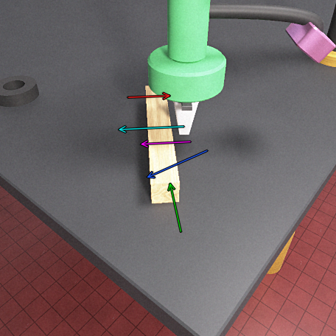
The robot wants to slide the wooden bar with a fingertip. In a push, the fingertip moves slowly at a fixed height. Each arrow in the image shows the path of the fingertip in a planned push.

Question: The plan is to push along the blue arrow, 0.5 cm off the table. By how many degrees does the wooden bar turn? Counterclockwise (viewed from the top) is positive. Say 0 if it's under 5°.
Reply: -20
